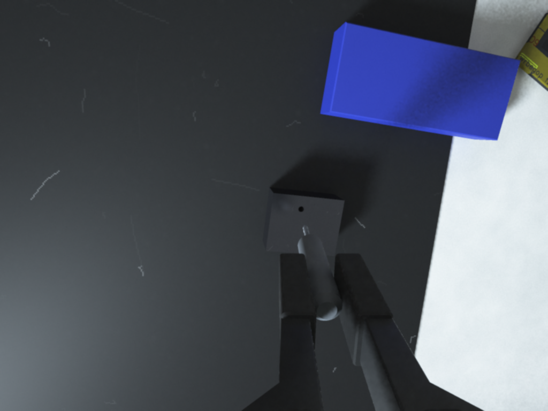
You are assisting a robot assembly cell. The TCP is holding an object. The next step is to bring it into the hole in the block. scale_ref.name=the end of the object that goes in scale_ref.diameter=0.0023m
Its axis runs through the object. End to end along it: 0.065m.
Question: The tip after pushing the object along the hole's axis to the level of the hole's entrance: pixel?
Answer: (297, 215)
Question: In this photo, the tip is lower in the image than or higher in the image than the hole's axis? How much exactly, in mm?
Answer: lower, 3.3 mm
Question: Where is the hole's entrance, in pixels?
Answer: (301, 209)
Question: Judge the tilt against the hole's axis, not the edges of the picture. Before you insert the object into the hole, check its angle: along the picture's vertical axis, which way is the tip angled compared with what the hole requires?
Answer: Up
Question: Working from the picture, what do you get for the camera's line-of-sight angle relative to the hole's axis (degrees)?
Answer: 19 degrees
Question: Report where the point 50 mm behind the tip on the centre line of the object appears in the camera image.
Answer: (319, 282)
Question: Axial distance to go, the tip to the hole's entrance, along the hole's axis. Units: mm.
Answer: 17.9 mm
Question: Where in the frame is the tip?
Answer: (304, 225)
